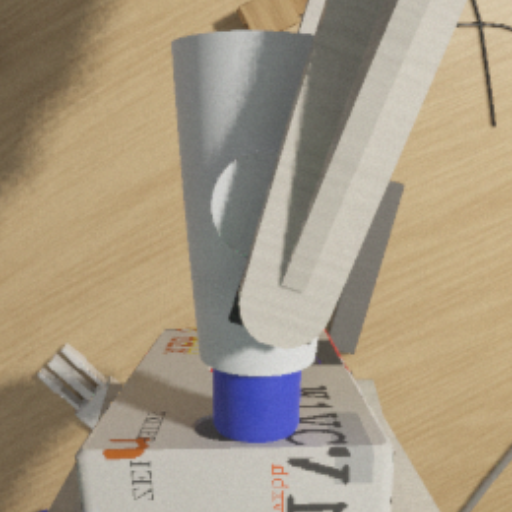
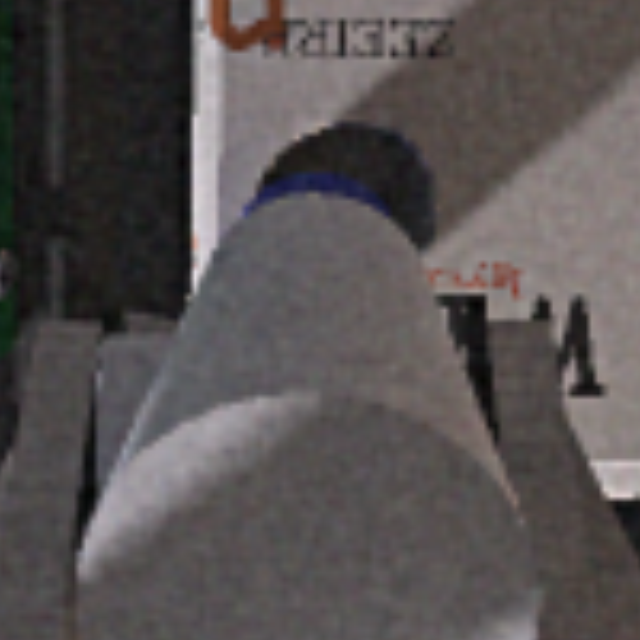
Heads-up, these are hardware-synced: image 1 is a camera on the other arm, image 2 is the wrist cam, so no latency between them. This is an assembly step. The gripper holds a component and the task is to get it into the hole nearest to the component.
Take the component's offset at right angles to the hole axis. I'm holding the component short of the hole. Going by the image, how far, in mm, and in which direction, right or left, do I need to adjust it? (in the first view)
3.1 mm, left
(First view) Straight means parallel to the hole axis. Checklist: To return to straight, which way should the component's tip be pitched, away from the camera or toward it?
The tip should be pitched 7° toward the camera.
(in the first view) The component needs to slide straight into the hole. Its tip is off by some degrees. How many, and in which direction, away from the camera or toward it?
7 degrees, away from the camera.
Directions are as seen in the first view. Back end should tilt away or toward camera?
away
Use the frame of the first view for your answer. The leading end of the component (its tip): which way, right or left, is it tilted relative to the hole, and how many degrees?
Left, 2°
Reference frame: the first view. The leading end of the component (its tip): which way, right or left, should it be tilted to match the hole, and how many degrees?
Right, 2°
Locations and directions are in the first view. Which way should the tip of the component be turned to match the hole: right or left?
Right
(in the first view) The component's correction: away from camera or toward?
Away from the camera.
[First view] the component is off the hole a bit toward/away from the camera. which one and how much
toward, 2.7 mm
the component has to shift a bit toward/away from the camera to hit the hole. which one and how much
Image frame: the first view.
away, 2.7 mm
